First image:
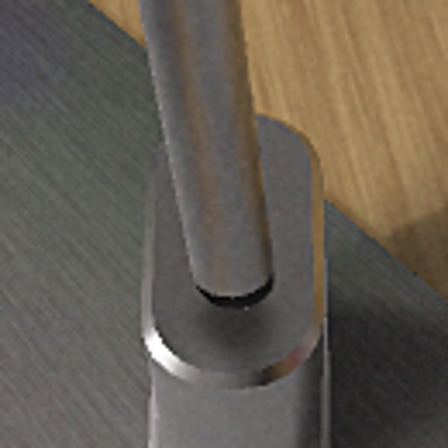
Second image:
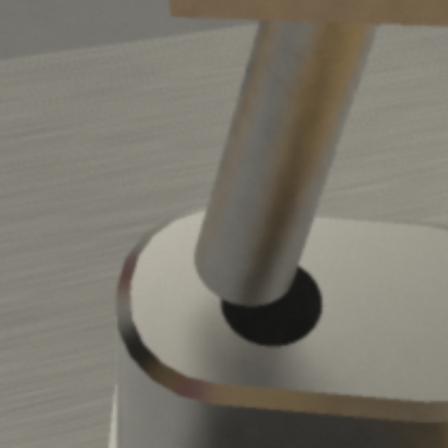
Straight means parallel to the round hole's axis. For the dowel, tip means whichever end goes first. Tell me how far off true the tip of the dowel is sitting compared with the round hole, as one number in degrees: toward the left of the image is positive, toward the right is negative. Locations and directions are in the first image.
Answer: -3.5°
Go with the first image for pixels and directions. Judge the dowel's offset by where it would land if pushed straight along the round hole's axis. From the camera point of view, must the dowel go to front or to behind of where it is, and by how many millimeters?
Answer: To behind, 3.0 mm
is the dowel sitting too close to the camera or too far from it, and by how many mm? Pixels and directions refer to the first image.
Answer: too close to the camera, 3.0 mm
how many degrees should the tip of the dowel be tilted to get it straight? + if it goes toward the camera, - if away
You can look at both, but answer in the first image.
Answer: -8.0°
